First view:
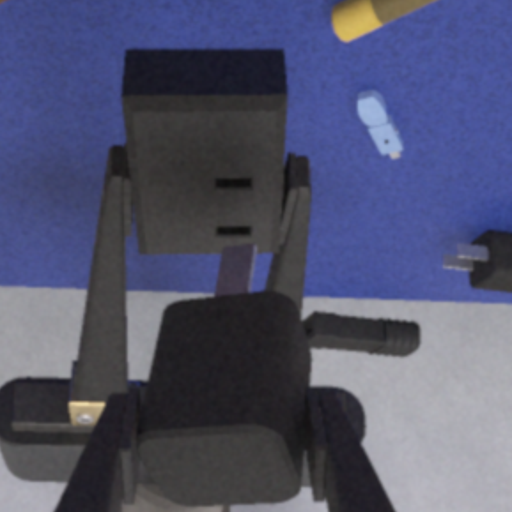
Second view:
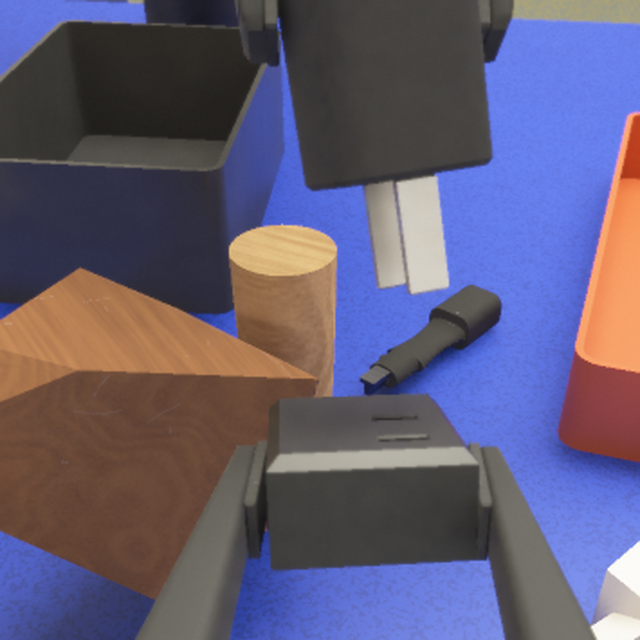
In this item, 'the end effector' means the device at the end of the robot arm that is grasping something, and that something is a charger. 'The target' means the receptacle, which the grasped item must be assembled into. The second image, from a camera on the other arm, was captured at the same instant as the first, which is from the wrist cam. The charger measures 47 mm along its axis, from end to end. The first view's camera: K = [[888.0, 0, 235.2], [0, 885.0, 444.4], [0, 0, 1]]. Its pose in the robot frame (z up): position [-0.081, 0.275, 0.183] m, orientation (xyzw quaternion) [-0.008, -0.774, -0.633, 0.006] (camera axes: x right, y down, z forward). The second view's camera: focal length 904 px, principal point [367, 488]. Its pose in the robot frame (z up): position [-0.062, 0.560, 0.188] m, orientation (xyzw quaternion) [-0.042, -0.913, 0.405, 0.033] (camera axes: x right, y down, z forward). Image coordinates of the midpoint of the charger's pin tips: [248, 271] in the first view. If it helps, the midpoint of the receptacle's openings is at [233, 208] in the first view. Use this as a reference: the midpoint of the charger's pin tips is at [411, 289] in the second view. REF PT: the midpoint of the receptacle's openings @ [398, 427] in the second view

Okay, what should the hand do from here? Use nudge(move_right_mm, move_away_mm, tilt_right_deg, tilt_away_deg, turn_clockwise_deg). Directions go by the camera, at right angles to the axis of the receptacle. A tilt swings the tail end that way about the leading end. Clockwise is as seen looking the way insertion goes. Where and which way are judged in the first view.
nudge(-2.6, 2.8, 8, 0, 16)

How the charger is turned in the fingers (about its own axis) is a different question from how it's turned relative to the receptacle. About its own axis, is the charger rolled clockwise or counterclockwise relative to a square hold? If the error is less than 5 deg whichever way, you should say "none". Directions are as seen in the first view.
Counterclockwise
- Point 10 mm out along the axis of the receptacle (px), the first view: [234, 241]
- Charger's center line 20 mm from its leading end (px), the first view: [236, 349]
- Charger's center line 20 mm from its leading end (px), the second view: [394, 154]
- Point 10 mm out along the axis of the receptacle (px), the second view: [398, 365]
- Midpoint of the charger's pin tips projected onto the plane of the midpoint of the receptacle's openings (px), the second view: [411, 422]
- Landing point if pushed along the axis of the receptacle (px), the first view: [245, 197]
